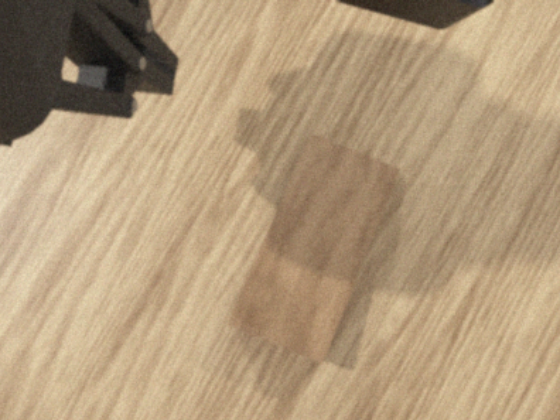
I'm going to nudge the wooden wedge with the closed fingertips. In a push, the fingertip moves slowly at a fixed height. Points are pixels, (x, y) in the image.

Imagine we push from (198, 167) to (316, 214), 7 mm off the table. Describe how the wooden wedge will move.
It slides, and turns clockwise by about 30° (seen from above).
